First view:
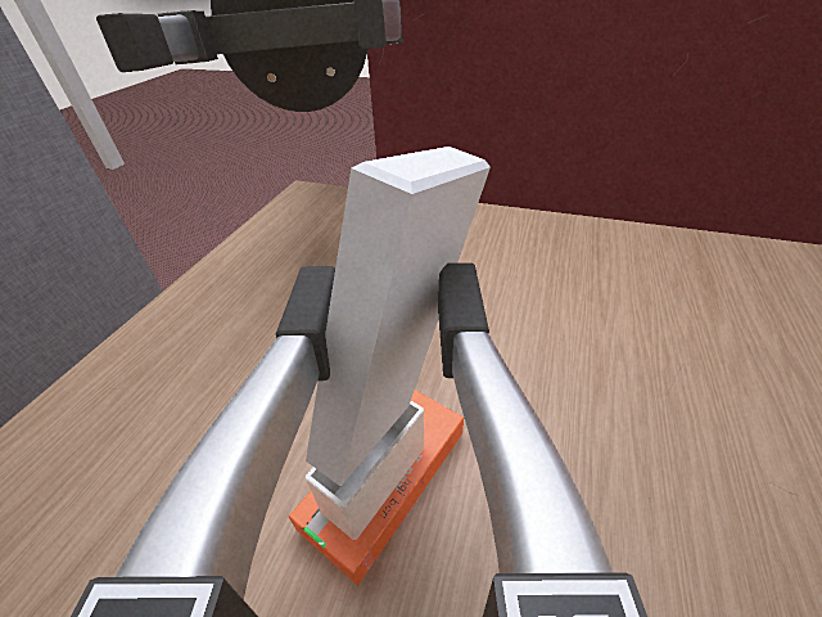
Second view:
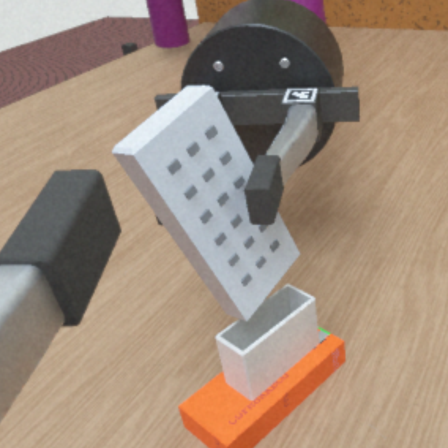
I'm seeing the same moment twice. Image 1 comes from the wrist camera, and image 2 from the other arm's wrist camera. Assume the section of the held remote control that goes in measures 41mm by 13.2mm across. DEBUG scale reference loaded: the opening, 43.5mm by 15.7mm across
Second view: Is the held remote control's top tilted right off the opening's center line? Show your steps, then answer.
Tip at (265, 285)
50 mm back along its center line: (214, 202)
If it were straight, that would be at (250, 188)
The difference has a component of 36.9 px left
At about 2.51 px/mm, that's 36.9 / 2.51 = 14.7 mm
Its top leans asin(14.7 / 50) = 17° that way, so its tip points right
Answer: No
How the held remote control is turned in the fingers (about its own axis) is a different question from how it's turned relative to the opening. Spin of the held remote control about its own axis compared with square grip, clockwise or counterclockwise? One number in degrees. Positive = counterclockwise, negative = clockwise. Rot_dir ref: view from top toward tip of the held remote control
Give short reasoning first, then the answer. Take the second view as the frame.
Across its tip, its midline runs from (239, 317) to (289, 255)
Square in the fingers, that would run from (258, 318) to (271, 255)
So it's rolled about 30° clockwise
Answer: -30
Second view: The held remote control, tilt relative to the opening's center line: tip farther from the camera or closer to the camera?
Farther
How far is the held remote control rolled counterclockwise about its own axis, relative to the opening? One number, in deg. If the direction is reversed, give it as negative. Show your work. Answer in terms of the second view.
Across its tip, its midline runs from (239, 317) to (289, 255)
Matched to the opening, that would run from (237, 316) to (291, 256)
So it's rolled about 5° counterclockwise
Answer: +5
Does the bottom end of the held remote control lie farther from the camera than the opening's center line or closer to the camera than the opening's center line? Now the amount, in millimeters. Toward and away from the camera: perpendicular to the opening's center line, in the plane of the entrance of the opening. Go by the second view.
5.1 mm farther
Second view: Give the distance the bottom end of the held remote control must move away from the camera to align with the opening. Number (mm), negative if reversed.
-5.1
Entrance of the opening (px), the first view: (368, 440)
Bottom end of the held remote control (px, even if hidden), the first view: (362, 433)
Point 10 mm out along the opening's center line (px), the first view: (365, 425)
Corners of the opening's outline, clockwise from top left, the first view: (387, 390), (419, 409), (343, 502), (310, 475)
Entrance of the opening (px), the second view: (266, 316)
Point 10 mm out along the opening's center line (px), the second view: (264, 299)
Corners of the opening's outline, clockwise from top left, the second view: (219, 335), (287, 285), (311, 298), (242, 351)
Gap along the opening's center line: 13.9 mm
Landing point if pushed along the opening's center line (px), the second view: (269, 308)
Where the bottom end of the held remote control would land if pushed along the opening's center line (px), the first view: (366, 454)
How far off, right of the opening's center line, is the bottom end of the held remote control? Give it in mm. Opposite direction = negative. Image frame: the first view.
-1.6
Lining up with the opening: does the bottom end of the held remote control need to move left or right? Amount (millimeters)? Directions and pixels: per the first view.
1.6 mm right
